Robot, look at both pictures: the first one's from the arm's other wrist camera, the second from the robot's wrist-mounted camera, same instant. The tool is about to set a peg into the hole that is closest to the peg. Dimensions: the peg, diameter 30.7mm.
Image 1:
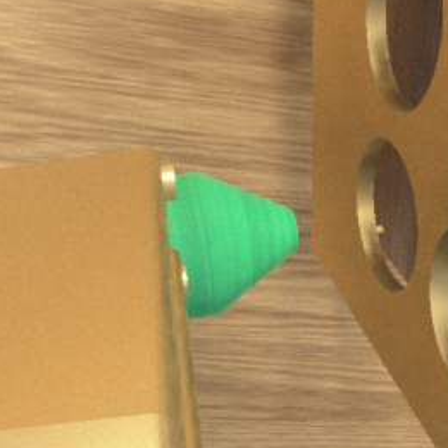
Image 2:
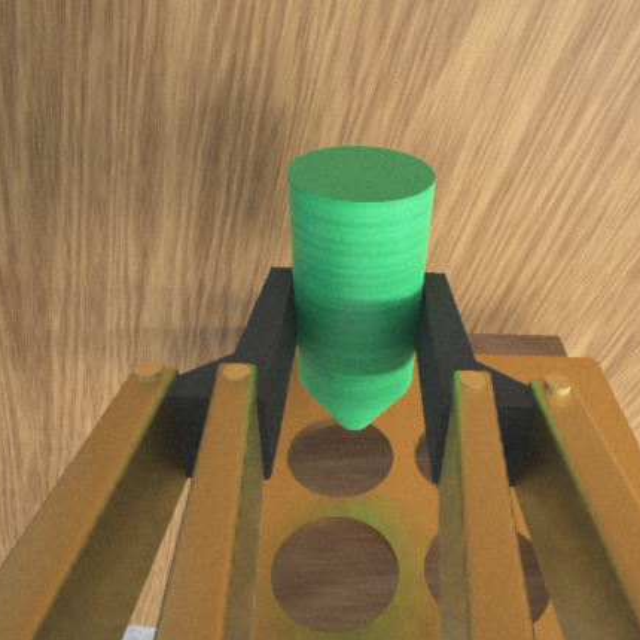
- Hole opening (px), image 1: (384, 216)
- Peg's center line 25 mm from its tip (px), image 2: (356, 351)
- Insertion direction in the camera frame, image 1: [0.99, -0.16, -0.02]
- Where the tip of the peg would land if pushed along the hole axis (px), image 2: (352, 469)
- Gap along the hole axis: 22.4 mm
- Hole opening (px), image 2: (340, 454)

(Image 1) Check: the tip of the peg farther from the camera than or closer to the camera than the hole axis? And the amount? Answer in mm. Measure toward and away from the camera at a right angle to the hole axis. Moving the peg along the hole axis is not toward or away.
7.3 mm closer

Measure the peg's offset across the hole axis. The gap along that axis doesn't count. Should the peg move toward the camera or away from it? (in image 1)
away
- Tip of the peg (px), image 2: (353, 419)
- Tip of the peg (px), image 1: (292, 229)
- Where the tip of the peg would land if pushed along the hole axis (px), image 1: (396, 212)
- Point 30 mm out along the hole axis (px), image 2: (341, 385)
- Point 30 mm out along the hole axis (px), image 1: (251, 238)

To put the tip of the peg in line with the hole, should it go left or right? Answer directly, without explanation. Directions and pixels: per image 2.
Left

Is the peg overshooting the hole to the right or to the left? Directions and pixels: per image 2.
right
